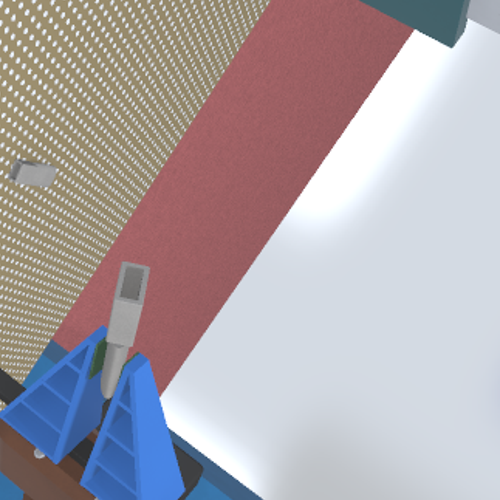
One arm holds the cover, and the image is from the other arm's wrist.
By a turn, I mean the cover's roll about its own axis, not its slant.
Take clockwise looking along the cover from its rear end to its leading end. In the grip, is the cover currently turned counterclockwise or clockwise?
Clockwise
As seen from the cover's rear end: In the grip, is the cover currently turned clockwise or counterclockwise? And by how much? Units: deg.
Clockwise, 30.2°
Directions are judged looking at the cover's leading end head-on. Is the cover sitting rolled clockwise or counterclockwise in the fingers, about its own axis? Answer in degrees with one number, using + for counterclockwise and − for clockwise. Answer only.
+30.2
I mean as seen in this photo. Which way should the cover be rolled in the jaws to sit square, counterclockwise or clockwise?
Clockwise
